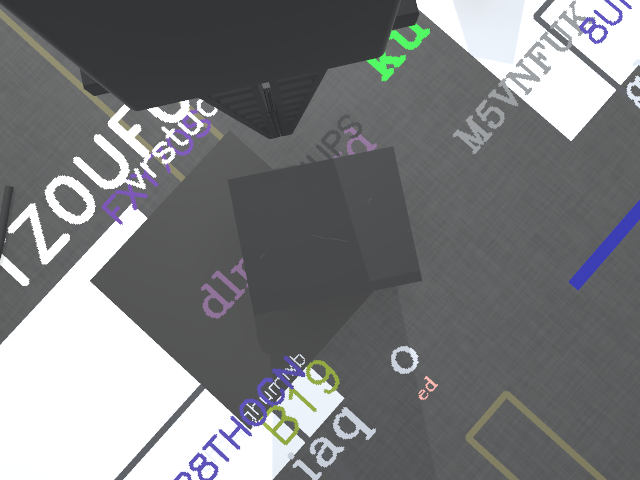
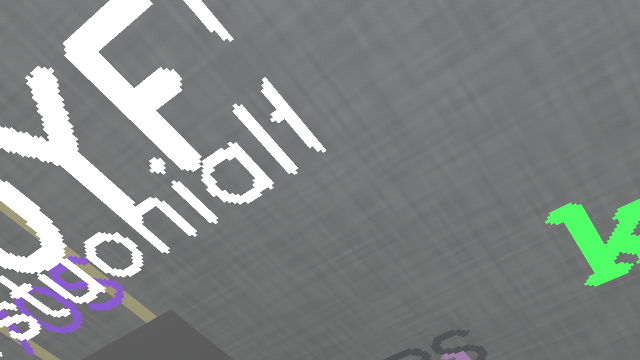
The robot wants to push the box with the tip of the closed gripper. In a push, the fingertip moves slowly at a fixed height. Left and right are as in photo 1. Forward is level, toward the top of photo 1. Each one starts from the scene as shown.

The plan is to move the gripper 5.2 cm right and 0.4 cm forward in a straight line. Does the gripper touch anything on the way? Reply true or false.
false

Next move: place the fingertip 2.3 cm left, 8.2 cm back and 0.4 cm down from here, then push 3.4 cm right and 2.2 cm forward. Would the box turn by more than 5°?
No

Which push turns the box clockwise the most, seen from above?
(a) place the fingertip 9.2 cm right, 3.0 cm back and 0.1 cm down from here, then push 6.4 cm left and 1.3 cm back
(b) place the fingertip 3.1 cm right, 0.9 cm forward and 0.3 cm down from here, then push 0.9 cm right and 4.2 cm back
(b)

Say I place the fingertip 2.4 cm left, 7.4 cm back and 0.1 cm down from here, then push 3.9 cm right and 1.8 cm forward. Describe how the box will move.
It slides along with almost no turn.

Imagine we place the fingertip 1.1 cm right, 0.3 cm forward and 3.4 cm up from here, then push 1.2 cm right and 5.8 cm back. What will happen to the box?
It slides along with almost no turn.

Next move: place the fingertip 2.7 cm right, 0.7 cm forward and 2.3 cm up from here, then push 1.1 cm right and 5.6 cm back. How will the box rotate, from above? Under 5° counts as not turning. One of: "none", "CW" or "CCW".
CW

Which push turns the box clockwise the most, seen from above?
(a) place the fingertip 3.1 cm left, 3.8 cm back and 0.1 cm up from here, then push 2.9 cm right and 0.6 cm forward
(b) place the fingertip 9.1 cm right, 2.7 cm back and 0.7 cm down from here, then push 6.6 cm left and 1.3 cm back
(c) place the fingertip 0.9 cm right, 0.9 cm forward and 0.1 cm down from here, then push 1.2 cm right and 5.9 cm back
(a)

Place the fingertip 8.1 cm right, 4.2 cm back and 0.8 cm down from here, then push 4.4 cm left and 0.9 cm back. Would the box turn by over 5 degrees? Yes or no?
No

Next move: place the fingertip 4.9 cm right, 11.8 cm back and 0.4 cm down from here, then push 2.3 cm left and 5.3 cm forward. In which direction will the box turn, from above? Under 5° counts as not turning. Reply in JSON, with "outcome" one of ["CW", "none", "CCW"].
{"outcome": "none"}

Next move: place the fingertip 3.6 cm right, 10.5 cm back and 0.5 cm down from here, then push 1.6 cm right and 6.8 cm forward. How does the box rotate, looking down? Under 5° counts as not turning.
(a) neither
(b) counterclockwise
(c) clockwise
b

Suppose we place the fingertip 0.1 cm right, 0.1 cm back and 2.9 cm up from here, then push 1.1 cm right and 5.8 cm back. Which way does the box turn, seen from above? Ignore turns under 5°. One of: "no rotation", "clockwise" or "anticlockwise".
anticlockwise
